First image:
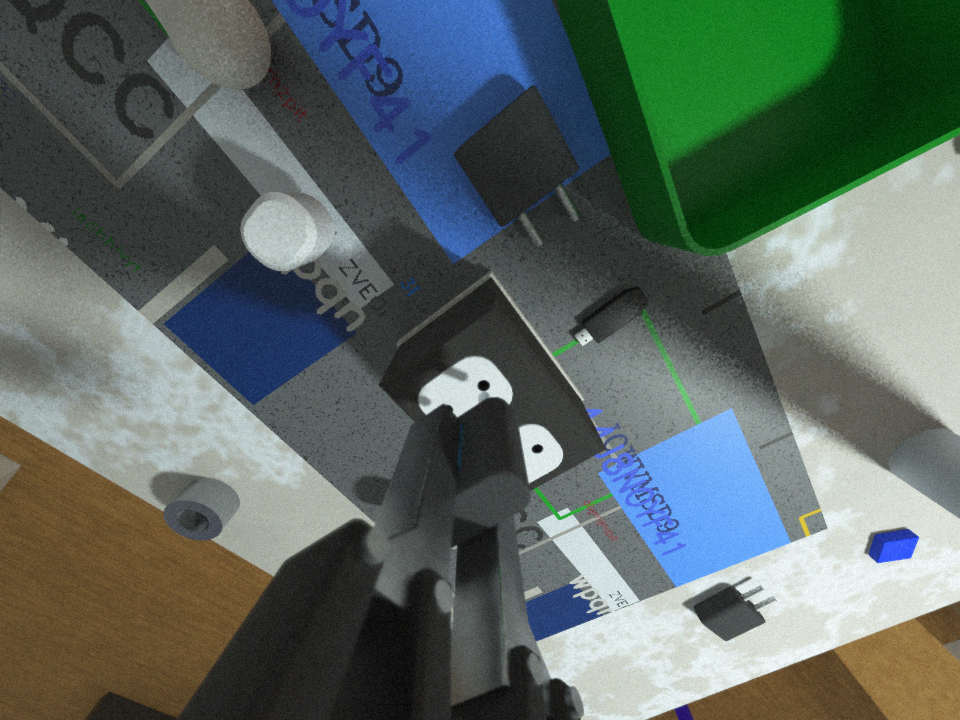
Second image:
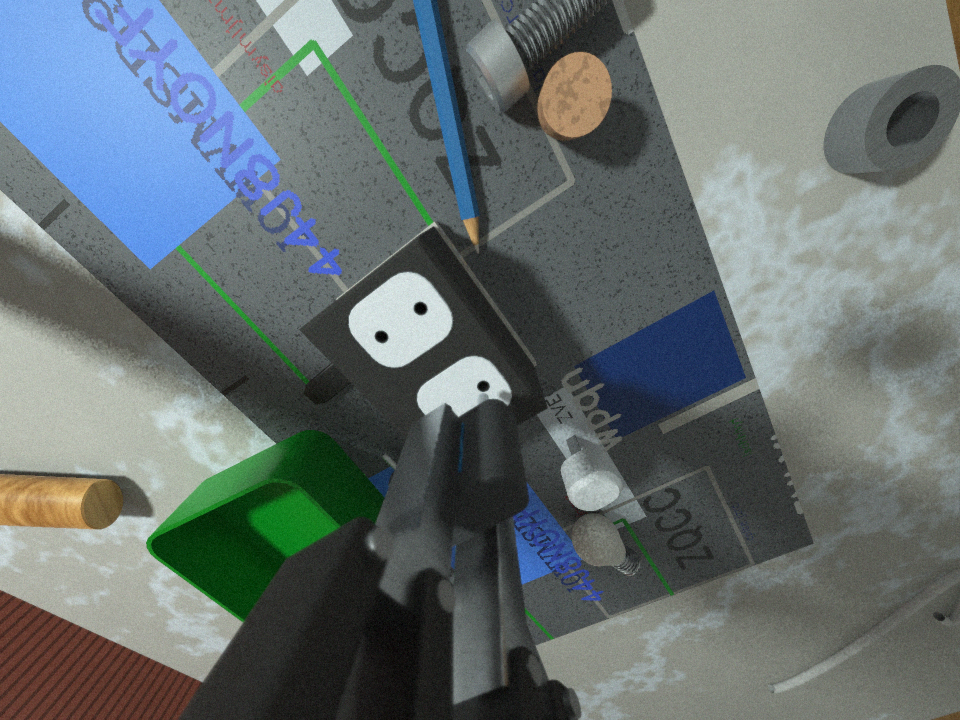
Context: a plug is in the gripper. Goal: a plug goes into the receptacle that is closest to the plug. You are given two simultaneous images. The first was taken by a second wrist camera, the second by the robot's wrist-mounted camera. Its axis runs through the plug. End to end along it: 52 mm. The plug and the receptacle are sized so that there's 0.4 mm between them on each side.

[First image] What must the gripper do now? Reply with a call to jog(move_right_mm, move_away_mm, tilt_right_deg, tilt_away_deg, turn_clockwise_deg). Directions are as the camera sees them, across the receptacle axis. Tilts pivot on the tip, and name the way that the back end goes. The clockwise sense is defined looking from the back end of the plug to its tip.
jog(-0.1, 0.2, 0, 0, 0)
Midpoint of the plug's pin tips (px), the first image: [464, 408]
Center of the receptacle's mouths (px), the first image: [465, 398]
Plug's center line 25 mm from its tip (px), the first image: [461, 450]
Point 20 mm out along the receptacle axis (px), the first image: [463, 426]
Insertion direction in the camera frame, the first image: [-0.01, -0.41, 0.91]
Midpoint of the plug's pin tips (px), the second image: [463, 409]
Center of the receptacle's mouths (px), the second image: [464, 398]
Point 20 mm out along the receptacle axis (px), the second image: [462, 426]
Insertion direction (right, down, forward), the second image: [-0.01, -0.41, 0.91]
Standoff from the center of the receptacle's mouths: 8.4 mm
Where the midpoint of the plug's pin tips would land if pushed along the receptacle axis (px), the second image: [464, 398]
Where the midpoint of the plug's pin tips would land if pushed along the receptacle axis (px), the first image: [465, 397]
